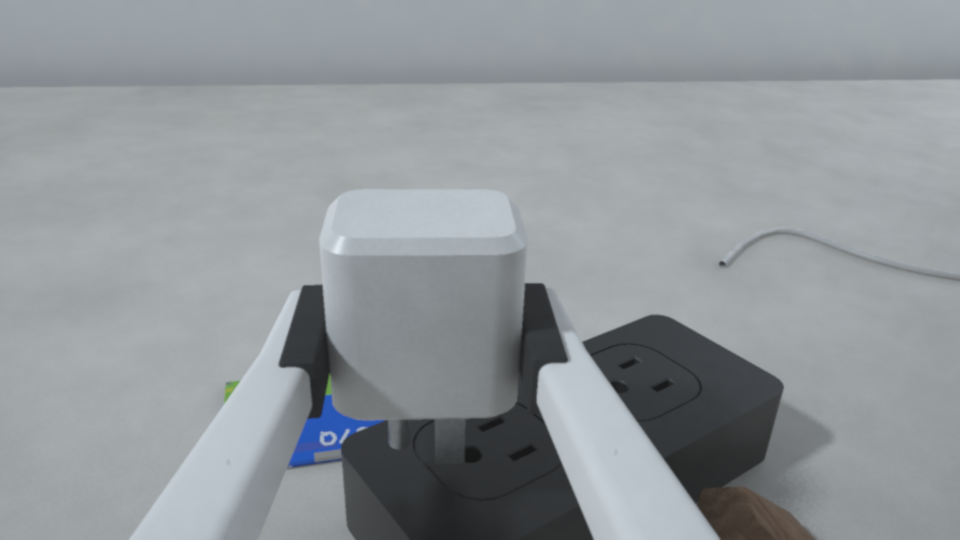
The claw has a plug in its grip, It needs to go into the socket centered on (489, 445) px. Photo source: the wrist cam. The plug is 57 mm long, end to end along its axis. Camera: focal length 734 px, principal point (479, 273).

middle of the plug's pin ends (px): (425, 443)
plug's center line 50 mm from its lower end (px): (424, 242)
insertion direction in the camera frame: [-0.03, 0.89, 0.46]
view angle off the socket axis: 49°
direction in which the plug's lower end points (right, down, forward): [-0.03, 0.88, 0.47]
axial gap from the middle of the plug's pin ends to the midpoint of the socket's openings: 8.7 mm
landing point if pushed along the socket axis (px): (426, 472)
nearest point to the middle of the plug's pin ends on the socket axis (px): (491, 416)
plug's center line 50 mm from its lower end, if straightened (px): (424, 241)
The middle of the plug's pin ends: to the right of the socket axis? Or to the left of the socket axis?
left
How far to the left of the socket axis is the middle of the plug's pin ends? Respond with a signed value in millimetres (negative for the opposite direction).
+14.9
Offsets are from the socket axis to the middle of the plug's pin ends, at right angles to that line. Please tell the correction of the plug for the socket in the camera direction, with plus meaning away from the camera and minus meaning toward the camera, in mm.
+9.8 mm
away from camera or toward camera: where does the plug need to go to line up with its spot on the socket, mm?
away from camera, 9.8 mm
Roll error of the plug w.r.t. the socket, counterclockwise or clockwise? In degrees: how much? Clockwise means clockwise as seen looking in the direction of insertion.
clockwise, 32°
